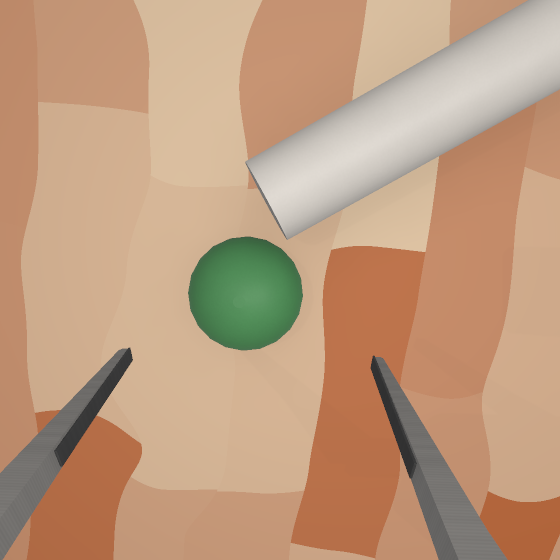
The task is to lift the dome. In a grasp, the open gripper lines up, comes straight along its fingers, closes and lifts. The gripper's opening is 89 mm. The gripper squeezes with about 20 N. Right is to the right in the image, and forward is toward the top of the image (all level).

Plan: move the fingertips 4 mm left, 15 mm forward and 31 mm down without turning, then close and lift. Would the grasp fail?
Yes.
